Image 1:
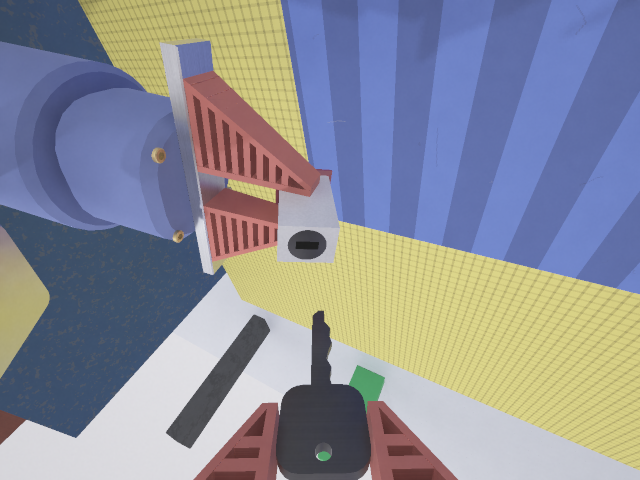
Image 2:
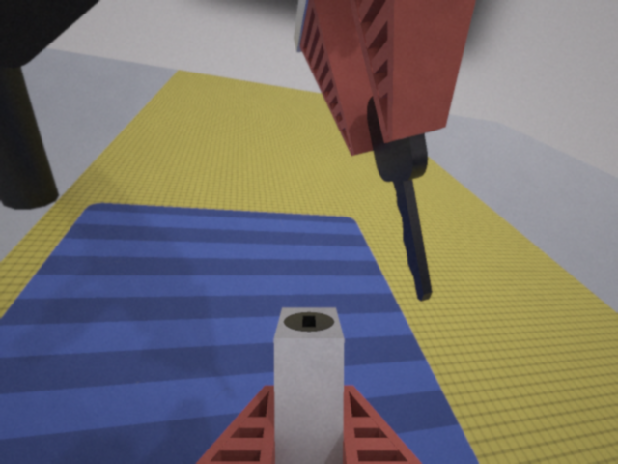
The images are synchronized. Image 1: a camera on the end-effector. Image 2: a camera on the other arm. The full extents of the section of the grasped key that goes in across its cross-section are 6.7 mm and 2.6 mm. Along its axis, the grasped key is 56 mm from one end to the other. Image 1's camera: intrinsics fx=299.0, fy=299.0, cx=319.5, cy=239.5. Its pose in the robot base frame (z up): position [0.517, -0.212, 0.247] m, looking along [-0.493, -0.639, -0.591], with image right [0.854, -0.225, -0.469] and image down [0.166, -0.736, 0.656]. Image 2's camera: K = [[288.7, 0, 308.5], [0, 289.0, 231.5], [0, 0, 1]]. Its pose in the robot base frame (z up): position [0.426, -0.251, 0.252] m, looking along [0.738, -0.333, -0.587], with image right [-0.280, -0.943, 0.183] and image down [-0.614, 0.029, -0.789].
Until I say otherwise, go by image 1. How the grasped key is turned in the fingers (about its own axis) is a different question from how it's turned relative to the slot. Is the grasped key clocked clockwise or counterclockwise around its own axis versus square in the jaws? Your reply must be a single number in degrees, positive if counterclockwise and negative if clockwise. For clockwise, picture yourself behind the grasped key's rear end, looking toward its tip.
0
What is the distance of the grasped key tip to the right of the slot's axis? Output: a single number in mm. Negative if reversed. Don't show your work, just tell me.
2.7
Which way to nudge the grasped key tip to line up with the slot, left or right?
left
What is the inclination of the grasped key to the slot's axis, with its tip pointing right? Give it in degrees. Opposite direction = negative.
4
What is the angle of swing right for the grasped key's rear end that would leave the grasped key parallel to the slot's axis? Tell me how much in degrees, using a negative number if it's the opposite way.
4
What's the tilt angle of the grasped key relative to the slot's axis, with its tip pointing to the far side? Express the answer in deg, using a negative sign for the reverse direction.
15
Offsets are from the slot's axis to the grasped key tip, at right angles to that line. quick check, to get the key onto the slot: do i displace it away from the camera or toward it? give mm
toward the camera, 32.7 mm
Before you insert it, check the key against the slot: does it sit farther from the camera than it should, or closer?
Farther
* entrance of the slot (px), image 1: [307, 245]
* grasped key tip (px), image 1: [321, 312]
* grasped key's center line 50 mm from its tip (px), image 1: [323, 449]
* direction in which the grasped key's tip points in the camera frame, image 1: [-0.01, -0.43, 0.90]
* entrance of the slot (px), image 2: [308, 321]
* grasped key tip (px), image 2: [423, 299]
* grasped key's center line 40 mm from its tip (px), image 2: [397, 154]
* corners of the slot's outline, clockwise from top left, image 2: [302, 315], [315, 315], [315, 327], [302, 327]
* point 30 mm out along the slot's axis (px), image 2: [308, 200]
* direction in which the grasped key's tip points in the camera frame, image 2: [0.24, 0.95, 0.18]
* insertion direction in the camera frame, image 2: [0.00, 1.00, 0.08]
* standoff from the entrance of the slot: 3.1 mm
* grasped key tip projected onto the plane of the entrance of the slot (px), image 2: [423, 309]
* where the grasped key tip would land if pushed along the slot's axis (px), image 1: [320, 306]
